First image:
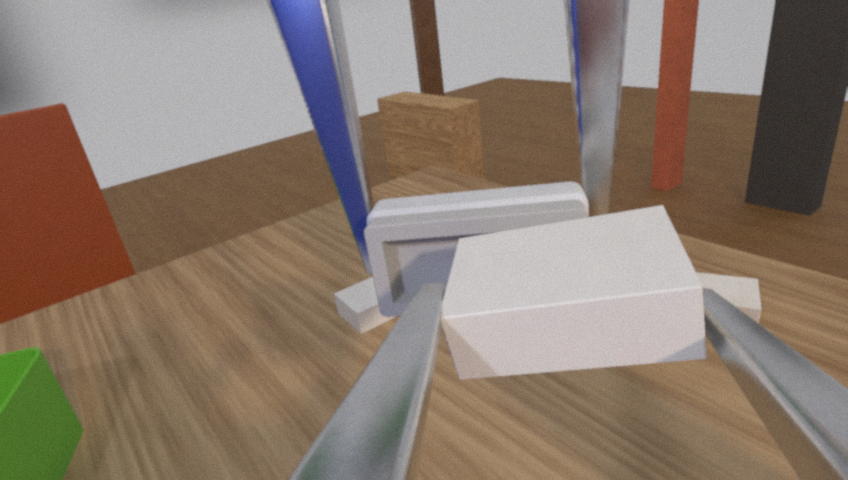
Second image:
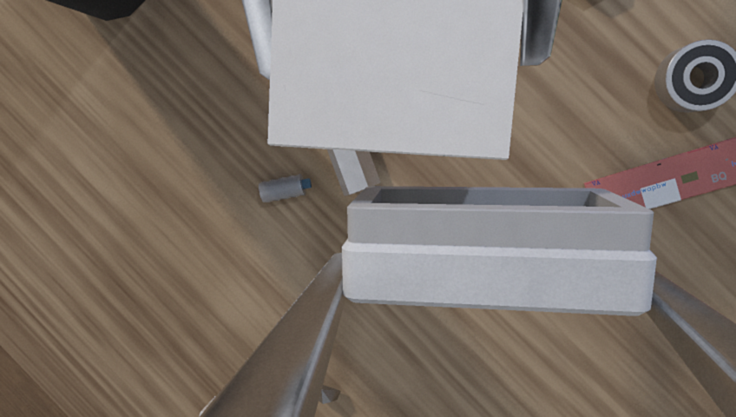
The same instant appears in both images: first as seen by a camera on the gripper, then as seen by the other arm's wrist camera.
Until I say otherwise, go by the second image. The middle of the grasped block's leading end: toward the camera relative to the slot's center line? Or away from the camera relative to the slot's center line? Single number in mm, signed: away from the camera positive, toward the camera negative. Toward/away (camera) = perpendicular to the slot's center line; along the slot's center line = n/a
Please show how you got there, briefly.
The second image: leading end at (386, 152), slot at (486, 196)
The first image: leading end at (561, 251), slot at (476, 266)
Let g be the gap along the axis, d the offset away from the second image's camera, and s the offset to the right in the second image
s ≈ -25.0 mm
In the second image it looks 10.0 mm out along the axis: 0.98 g + 0.17 d + 0.02 s = 10.0
In the first image it looks -6.8 mm out along the axis: 0.44 g + 0.88 d + 0.17 s = -6.8
Solving: g = 12.3 mm, d = -9.0 mm
Final answer: -9.0
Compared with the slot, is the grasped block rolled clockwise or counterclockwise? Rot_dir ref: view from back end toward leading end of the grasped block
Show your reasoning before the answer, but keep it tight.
Across its leading end, its midline runs from (276, 145) to (497, 159)
Matched to the slot, that would run from (280, 146) to (500, 159)
So it's rolled about 7° counterclockwise
Final answer: counterclockwise
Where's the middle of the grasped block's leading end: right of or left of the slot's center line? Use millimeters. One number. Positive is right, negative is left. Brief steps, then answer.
Leading end at (386, 152), slot at (486, 196)
Gap along the axis ≈ 12.1 mm
Pushed straight in, it lands at (387, 201)
Its miss has a component of 99.5 px left
Scale that way ≈ 3.98 px/mm
Offset = 99.5 / 3.98 = 25.0 mm
Final answer: -25.0
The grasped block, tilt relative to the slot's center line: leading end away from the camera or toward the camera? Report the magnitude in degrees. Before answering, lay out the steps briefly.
Leading end at (386, 152)
30 mm back along its center line: (395, 24)
If it were straight, that would be at (386, 21)
The difference has a component of 2.5 px away from the camera
At about 0.92 px/mm, that's 2.5 / 0.92 = 2.7 mm
Its back end leans asin(2.7 / 30) = 5° that way, so its leading end points toward the camera
Final answer: 5° toward
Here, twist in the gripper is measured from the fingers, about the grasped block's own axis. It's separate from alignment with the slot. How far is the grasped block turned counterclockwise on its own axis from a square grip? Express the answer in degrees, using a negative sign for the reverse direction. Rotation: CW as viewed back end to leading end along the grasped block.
+13
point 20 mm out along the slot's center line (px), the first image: (473, 298)
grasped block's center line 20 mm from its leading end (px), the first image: (564, 291)
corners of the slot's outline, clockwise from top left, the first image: (381, 241), (569, 226), (572, 292), (393, 303)
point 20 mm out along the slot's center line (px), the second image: (489, 118)
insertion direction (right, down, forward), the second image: [0.01, 0.98, 0.20]
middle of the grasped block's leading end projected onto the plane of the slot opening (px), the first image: (557, 234)
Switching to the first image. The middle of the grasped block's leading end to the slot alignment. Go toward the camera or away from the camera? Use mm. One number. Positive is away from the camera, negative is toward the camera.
+9.5
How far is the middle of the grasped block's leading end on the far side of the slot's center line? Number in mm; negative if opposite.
-9.5
